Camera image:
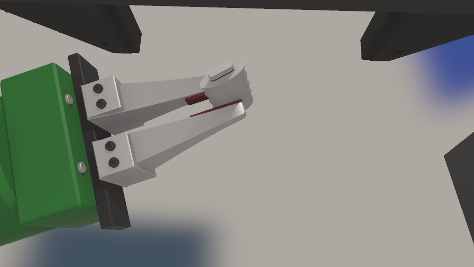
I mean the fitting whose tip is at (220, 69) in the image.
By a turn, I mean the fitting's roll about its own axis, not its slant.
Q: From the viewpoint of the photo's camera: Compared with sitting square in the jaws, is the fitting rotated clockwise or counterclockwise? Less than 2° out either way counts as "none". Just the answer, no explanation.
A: counterclockwise
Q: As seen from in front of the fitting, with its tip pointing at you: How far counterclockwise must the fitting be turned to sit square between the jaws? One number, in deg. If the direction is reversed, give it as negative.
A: -10.2
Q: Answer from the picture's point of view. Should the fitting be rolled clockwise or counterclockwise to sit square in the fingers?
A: clockwise
